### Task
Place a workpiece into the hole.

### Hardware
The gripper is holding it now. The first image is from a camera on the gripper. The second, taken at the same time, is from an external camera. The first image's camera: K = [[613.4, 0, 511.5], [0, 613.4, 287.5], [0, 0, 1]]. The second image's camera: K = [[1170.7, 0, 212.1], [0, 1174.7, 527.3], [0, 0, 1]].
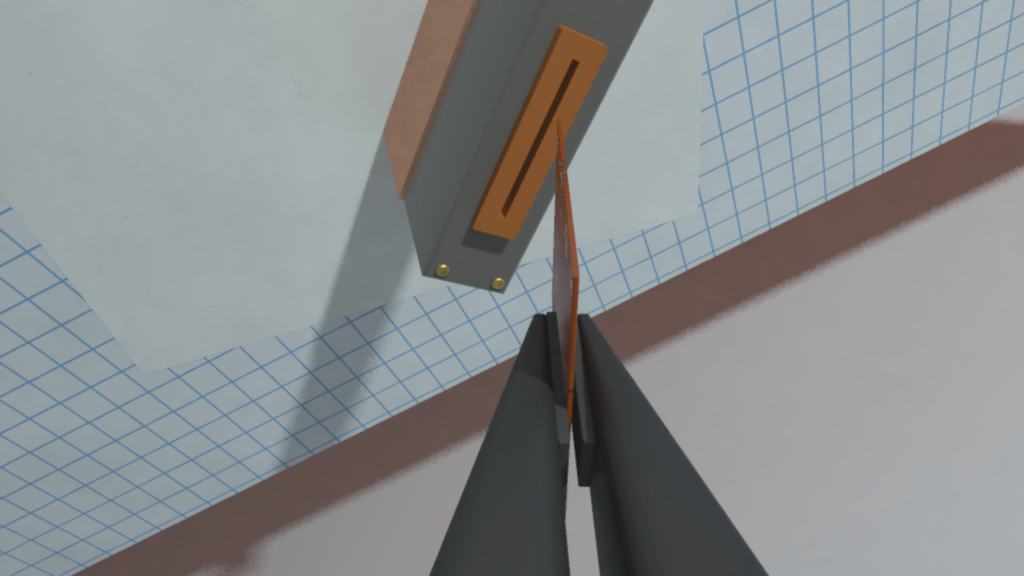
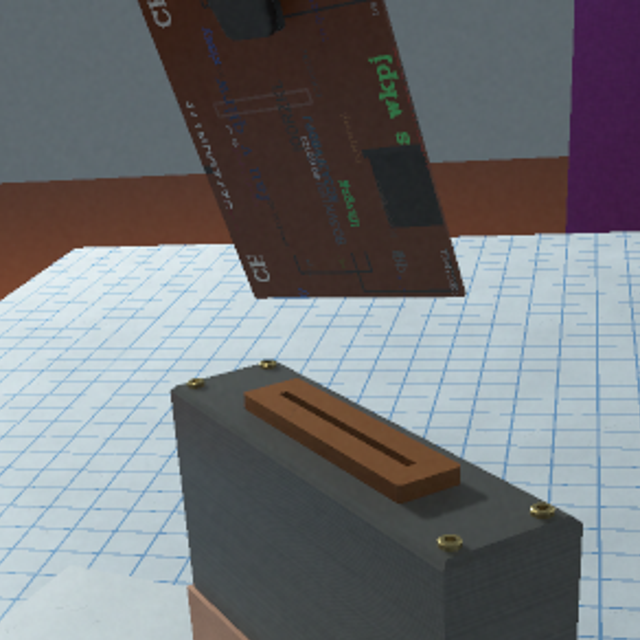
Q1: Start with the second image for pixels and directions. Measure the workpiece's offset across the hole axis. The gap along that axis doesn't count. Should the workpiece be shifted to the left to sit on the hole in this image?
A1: Yes
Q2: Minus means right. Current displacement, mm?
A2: -3.9 mm
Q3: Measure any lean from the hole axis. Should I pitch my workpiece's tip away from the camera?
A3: No.
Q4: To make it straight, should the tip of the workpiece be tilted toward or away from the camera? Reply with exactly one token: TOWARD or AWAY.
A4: TOWARD
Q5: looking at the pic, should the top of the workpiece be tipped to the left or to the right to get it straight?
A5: right
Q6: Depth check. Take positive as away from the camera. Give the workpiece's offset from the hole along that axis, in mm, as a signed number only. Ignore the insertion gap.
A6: -6.7
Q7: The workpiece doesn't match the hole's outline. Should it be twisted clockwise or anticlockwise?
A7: clockwise
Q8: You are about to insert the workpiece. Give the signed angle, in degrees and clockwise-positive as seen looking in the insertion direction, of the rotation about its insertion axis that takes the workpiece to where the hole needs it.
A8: +24°
